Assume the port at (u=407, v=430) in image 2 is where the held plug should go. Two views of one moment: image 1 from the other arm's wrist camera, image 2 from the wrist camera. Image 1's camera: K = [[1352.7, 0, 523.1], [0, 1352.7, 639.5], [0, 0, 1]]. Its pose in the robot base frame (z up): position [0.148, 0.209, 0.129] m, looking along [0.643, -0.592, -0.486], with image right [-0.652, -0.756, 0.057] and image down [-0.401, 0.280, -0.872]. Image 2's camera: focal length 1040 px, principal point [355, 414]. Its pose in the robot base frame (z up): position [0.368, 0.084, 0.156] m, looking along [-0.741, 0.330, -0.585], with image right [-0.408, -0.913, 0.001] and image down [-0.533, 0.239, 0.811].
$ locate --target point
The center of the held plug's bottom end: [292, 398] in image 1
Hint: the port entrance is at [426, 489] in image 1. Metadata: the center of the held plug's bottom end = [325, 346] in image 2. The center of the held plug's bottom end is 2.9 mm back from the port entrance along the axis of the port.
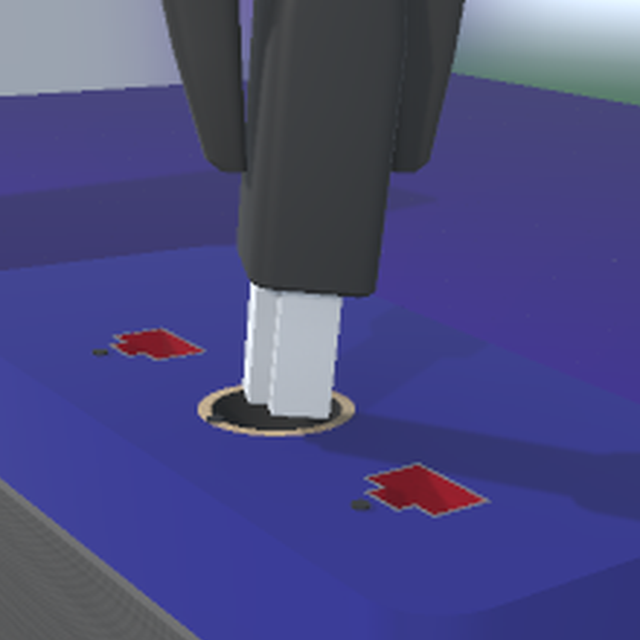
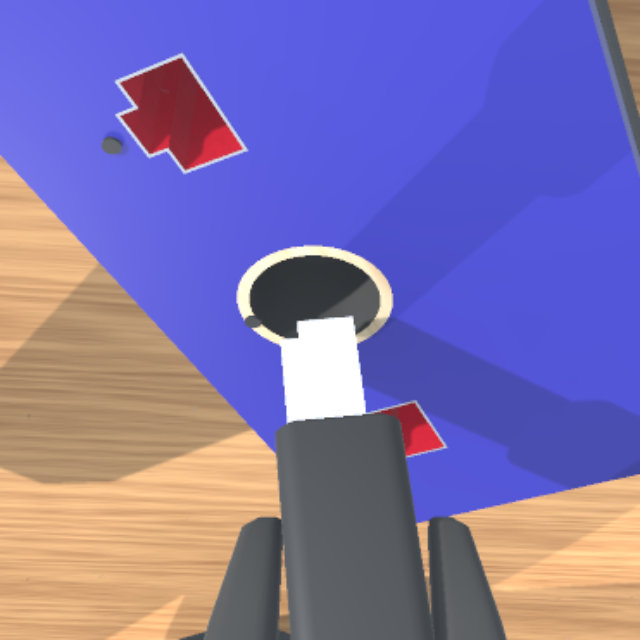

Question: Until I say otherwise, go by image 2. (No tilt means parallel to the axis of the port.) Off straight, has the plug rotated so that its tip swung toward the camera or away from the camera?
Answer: Toward the camera

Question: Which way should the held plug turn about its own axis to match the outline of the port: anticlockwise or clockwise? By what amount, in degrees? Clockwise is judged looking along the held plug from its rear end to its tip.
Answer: 24.1 degrees anticlockwise

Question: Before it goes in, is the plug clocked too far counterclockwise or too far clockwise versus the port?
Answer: clockwise

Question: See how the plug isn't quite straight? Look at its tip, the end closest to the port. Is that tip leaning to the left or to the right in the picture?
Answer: Left

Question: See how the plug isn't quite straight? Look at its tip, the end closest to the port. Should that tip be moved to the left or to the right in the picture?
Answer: Right

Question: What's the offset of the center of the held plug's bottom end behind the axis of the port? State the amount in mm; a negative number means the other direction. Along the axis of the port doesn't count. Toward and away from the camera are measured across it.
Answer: -22.5

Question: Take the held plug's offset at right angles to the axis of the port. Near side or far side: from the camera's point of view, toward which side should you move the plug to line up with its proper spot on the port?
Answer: Far side

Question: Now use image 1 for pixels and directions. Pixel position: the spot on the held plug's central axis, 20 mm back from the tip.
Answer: [308, 228]

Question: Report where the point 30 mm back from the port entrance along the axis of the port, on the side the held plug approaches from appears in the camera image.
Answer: [432, 201]

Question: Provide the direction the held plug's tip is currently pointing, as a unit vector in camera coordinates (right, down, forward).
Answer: [-0.17, 0.85, 0.50]

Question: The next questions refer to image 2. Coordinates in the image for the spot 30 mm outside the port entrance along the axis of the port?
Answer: [414, 627]

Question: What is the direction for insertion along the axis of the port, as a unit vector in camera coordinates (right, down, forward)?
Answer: [0.00, -0.81, 0.58]

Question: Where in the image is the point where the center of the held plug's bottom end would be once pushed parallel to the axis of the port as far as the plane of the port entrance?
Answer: [326, 328]

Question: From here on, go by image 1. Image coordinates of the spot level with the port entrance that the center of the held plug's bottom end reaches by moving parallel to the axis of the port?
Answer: [293, 422]
